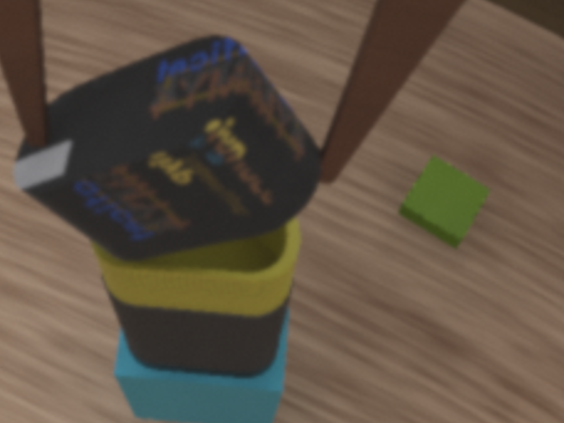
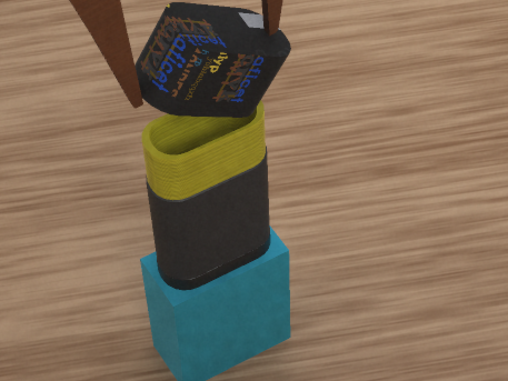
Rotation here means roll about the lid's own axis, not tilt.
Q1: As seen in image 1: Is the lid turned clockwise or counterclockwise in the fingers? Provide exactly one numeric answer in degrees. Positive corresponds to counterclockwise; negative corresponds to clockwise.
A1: -2.2
